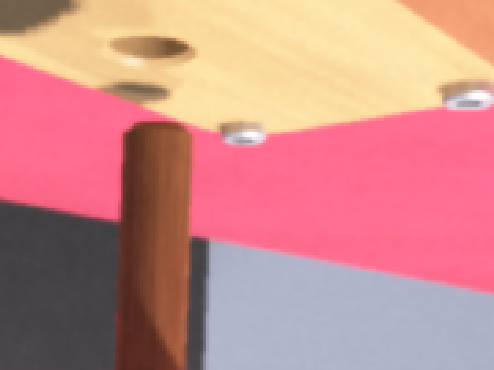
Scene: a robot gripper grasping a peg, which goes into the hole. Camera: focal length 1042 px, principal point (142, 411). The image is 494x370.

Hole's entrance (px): (148, 52)
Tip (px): (158, 126)
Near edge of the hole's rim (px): (148, 38)
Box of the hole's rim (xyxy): [107, 38, 189, 65]
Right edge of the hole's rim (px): (189, 53)
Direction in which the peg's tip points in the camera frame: [0.04, -1.00, -0.05]
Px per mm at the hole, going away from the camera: 2.9
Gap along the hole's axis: 5 mm
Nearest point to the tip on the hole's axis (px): (147, 93)
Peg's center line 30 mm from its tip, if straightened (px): (150, 358)
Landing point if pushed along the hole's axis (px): (159, 89)
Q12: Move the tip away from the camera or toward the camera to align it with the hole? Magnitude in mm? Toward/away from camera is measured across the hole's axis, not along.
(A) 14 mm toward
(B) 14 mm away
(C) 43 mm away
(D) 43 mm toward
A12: A
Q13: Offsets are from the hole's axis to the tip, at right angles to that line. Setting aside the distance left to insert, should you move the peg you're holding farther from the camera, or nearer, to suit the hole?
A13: Nearer
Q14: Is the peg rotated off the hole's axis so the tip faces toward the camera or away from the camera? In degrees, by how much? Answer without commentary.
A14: Toward, 2°
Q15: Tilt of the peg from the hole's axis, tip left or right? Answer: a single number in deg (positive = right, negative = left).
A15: 0
